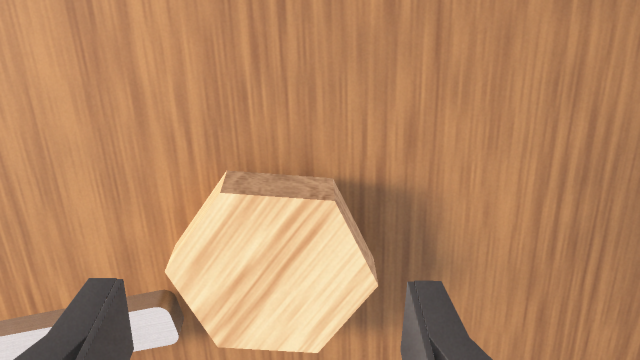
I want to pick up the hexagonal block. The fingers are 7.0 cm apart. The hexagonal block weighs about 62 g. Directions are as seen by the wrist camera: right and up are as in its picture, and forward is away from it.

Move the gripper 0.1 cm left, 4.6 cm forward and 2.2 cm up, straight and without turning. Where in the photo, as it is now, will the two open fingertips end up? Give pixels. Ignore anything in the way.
[172, 215] and [381, 218]

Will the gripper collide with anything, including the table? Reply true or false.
false

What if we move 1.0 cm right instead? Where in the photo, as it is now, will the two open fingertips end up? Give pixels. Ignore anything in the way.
[170, 314] and [444, 316]
